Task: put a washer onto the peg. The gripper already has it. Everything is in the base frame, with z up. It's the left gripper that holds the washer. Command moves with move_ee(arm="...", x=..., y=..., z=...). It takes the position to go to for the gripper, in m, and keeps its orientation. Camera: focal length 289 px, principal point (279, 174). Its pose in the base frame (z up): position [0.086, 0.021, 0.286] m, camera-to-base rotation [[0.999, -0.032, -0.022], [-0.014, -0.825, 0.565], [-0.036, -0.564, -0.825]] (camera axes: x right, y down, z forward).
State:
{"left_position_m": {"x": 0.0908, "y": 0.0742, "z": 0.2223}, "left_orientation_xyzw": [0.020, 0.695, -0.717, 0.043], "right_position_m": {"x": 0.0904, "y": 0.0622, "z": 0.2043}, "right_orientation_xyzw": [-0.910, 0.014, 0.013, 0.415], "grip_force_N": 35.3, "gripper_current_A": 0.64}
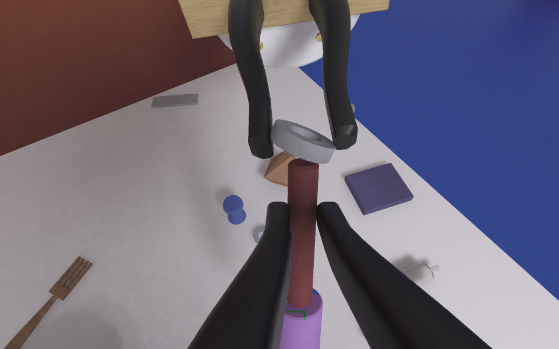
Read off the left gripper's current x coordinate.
0.0908 m
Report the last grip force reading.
35.3 N
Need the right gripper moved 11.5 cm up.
move_ee(arm="right", x=0.0904, y=0.0622, z=0.3193)
